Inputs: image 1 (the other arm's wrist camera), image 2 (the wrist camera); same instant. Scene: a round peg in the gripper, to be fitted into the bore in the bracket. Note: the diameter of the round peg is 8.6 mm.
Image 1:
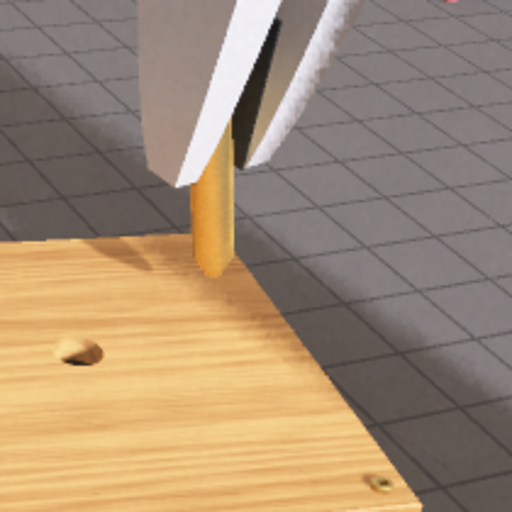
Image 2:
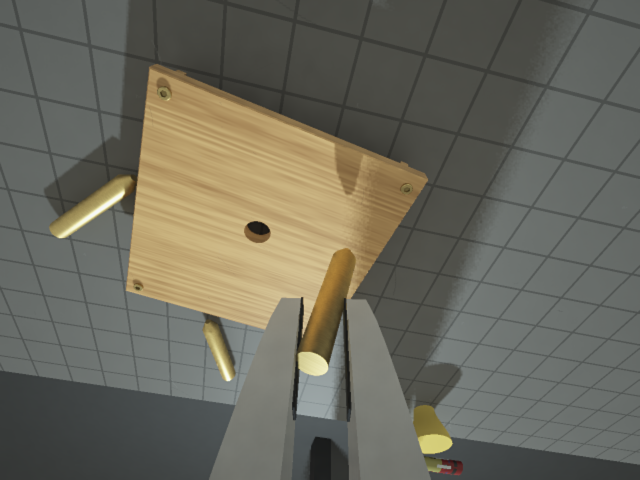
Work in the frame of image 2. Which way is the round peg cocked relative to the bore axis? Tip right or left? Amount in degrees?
Right, 13 degrees
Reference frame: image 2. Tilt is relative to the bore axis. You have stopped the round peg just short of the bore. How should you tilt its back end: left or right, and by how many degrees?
Right, 13°
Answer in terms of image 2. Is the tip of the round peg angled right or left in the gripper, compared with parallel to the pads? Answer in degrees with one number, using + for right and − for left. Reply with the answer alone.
13
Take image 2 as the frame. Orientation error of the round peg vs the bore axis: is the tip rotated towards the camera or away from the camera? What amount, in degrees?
Away, 1 degree
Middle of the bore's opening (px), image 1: (78, 351)
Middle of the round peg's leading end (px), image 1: (214, 273)
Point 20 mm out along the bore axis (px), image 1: (90, 266)
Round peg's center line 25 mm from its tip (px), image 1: (210, 172)
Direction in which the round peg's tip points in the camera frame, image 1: [0.14, 0.78, 0.61]
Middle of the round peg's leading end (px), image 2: (346, 251)
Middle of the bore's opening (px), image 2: (257, 232)
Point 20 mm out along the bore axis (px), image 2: (247, 265)
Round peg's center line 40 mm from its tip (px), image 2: (320, 334)
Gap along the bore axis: 9.4 mm
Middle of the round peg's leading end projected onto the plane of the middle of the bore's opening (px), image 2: (345, 236)
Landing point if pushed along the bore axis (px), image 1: (206, 311)
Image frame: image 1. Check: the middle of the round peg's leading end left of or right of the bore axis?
Right
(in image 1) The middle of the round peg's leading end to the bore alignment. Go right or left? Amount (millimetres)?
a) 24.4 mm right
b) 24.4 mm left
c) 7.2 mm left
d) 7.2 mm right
b
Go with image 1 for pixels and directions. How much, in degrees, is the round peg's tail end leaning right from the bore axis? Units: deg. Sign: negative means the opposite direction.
-11
